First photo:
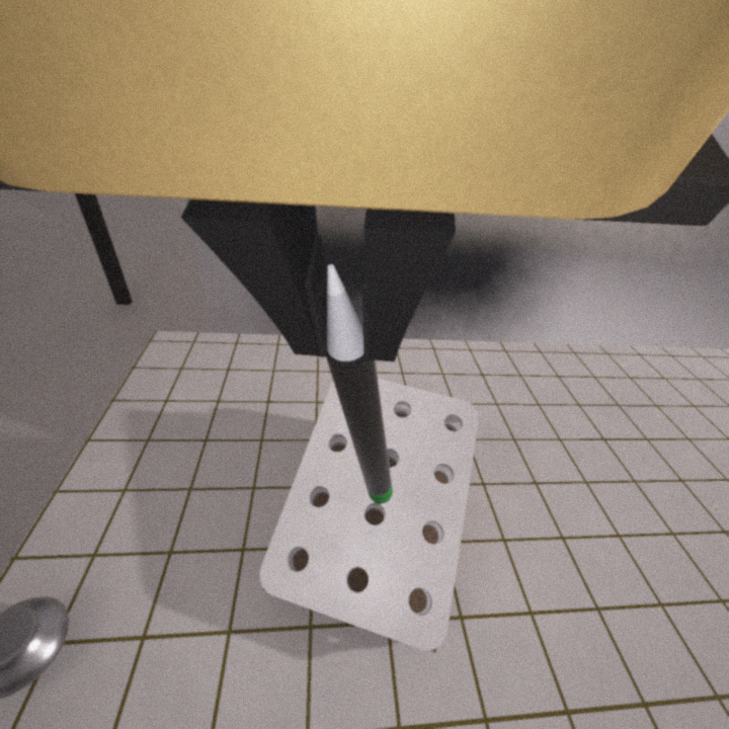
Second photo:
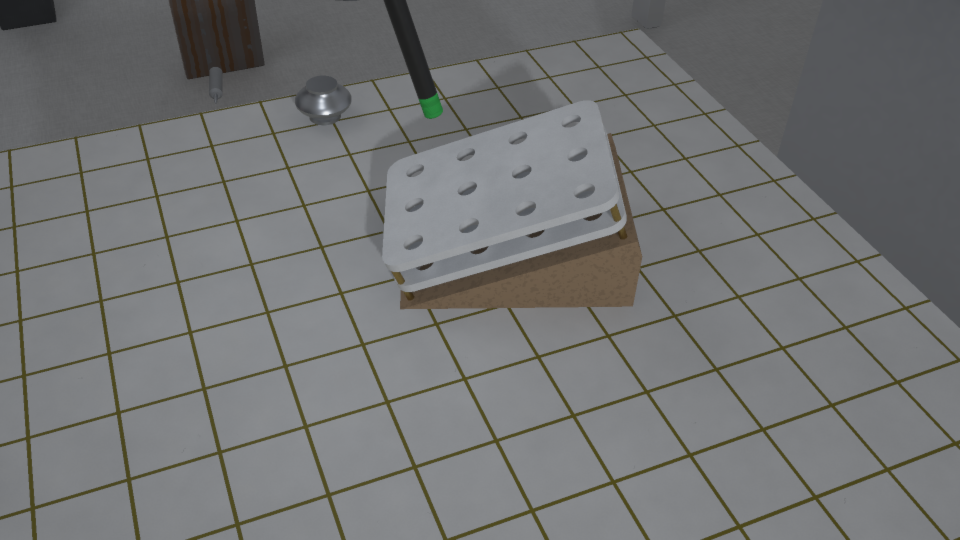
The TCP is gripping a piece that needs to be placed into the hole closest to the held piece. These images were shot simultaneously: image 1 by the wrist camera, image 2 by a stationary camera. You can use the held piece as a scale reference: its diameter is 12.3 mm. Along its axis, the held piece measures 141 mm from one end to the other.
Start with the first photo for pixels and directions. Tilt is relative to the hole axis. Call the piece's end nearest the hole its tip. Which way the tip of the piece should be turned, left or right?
It should be turned to the left.
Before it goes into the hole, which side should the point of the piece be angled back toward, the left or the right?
It should be angled back toward the left.
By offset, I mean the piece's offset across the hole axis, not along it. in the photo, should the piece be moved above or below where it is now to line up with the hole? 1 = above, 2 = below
2
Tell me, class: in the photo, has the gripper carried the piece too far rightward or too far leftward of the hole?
It has carried it too far rightward.
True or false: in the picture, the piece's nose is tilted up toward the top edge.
False
